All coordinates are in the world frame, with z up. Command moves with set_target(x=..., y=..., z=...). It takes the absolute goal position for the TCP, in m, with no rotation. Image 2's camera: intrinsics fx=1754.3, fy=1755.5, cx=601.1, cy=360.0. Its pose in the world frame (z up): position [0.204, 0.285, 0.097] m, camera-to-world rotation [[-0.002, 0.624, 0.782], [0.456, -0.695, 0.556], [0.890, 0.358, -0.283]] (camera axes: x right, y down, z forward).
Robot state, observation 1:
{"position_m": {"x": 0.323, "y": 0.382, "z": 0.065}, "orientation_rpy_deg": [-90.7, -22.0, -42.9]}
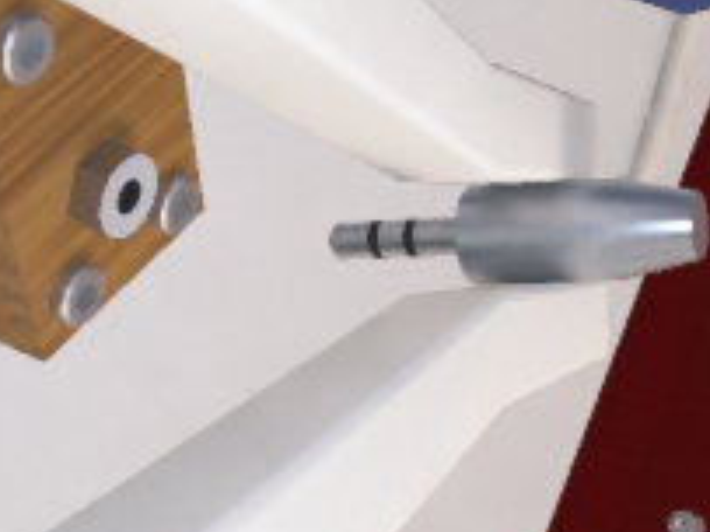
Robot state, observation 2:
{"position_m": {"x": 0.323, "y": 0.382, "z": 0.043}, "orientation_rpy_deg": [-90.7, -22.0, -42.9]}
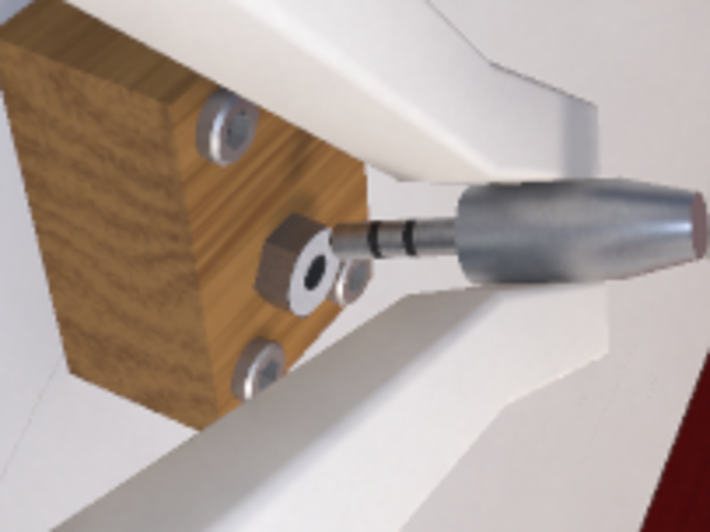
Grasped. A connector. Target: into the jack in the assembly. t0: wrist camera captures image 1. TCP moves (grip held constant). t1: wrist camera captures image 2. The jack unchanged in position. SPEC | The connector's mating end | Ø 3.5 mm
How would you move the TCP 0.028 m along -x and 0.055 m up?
set_target(x=0.295, y=0.382, z=0.098)
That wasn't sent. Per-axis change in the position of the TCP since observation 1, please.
{"x": 0.000, "y": 0.000, "z": -0.022}
